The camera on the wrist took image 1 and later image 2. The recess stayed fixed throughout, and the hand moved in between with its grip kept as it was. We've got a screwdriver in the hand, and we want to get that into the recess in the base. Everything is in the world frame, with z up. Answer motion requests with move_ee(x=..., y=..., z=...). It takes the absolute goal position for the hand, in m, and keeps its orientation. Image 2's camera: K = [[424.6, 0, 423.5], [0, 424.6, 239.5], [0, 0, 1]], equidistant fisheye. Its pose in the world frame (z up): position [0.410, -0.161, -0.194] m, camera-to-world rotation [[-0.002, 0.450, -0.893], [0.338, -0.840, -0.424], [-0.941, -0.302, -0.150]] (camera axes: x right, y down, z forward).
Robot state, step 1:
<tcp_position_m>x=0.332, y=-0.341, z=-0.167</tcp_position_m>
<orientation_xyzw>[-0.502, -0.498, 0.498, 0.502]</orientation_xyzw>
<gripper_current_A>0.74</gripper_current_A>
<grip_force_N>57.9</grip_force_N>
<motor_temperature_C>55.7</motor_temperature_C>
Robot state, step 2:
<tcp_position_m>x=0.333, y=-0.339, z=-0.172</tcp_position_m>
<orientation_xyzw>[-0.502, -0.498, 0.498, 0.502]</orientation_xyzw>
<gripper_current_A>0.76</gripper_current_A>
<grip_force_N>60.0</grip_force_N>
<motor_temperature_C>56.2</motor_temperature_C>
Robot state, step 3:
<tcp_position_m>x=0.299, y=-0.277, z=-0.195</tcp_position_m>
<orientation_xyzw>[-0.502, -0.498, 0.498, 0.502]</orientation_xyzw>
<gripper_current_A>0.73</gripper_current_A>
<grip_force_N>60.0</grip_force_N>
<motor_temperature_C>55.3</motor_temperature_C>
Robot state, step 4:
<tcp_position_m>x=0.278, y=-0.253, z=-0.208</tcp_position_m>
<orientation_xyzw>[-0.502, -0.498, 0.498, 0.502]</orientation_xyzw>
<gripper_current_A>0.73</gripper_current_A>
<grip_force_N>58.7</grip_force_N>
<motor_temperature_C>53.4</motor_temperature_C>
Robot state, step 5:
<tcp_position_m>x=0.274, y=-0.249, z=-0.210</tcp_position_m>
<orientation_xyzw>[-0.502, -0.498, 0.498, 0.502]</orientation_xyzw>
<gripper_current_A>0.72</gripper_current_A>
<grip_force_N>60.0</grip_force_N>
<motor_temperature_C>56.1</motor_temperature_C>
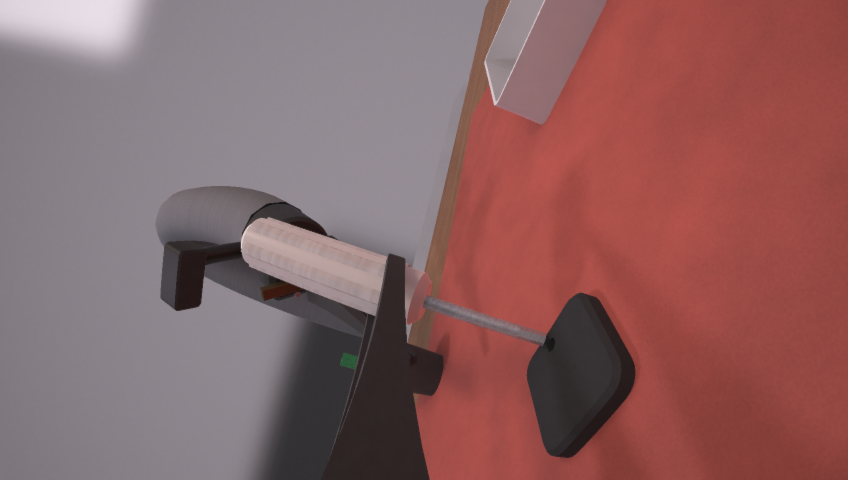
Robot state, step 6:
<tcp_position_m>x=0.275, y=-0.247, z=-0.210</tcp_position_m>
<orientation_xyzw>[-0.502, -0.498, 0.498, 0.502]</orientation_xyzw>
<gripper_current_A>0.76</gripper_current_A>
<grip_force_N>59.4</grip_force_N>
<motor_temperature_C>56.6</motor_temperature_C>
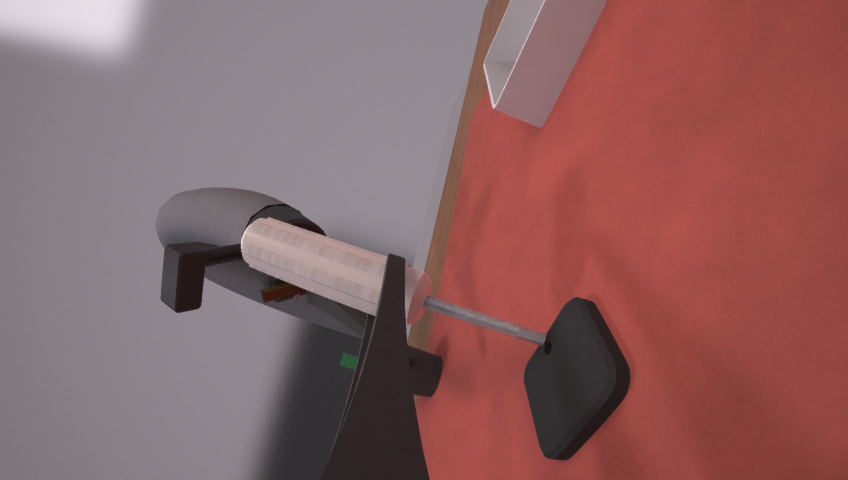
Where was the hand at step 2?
x=0.333, y=-0.339, z=-0.172
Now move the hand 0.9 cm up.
move_ee(x=0.275, y=-0.247, z=-0.201)
